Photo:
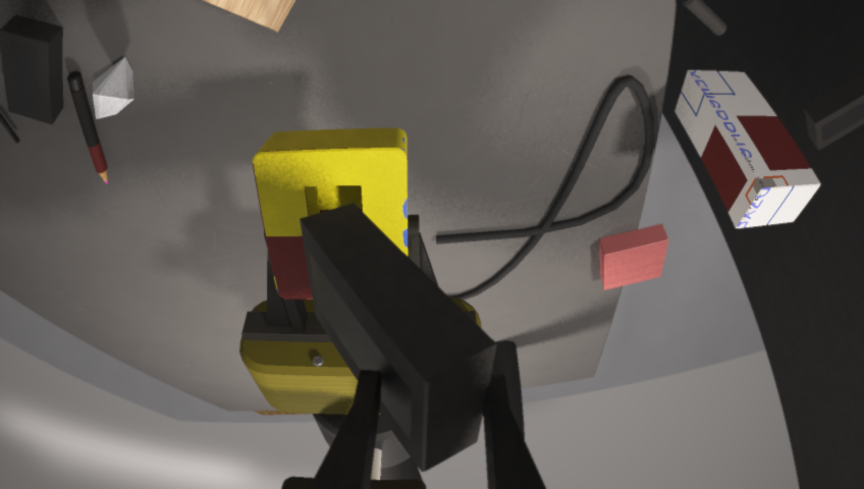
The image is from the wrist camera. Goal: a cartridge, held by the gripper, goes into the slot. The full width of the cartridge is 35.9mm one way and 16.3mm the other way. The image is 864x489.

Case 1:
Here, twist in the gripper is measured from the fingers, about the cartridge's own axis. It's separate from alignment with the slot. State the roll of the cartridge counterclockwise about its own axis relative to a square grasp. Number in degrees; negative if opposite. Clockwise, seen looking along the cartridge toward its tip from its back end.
-0.9

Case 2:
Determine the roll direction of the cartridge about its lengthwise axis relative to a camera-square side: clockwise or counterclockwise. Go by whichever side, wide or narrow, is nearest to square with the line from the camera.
Clockwise

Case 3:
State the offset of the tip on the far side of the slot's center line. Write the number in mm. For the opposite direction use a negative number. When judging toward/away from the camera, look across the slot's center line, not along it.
+0.5

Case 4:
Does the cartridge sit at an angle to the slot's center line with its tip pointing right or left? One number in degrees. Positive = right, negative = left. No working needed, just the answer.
-30.0
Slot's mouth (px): (337, 238)
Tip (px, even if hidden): (332, 261)
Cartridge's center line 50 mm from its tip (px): (422, 376)
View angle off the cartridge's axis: 40.4°
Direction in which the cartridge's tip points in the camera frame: [-0.55, -0.49, 0.68]
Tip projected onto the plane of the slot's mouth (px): (337, 239)
